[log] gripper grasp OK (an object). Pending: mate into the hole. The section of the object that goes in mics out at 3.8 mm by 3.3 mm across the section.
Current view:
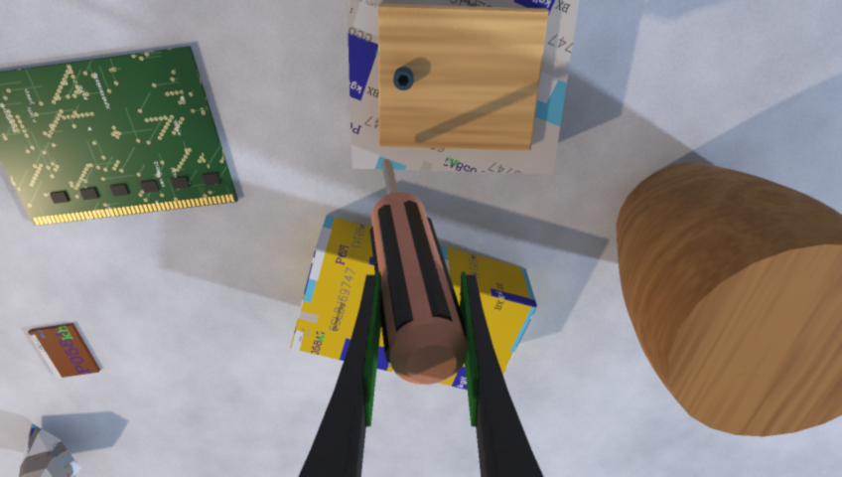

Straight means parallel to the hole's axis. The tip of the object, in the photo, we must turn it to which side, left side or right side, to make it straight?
right
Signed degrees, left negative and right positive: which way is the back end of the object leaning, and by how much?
+8°
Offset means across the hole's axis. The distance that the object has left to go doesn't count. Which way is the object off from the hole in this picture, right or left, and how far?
Left, 1.9 mm
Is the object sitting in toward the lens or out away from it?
out
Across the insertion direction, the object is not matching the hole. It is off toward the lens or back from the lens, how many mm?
Back from the lens, 29.1 mm.
